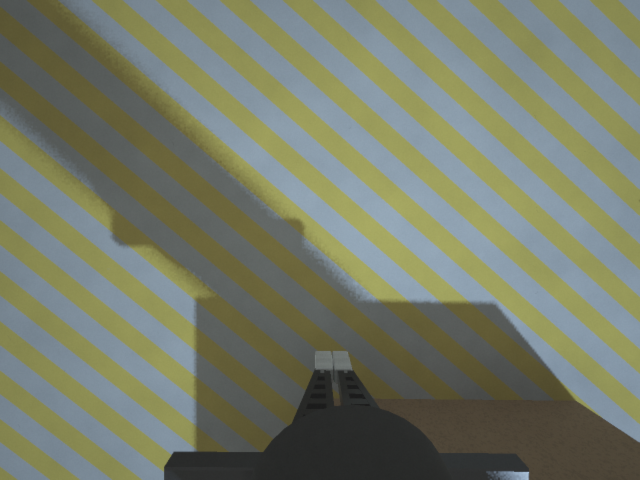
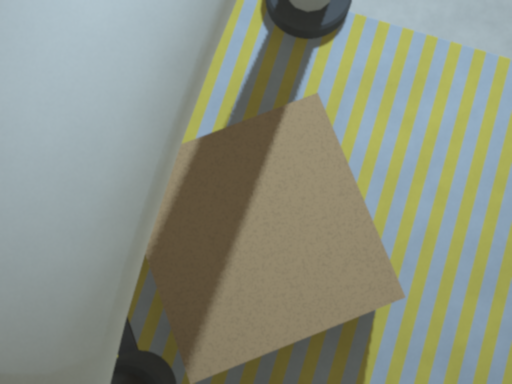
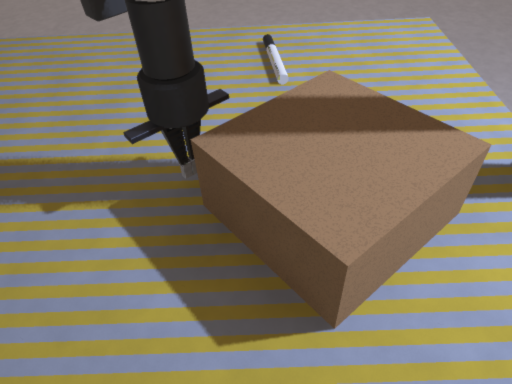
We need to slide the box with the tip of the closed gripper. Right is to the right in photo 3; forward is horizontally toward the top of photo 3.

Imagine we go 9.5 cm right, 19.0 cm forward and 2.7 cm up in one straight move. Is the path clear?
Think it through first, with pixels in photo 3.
Path of the gripper's tip: (191, 173) to (274, 62)
Height above the table: 1.5 cm to 4.1 cm
Nothing is in the way.
Answer: Yes.
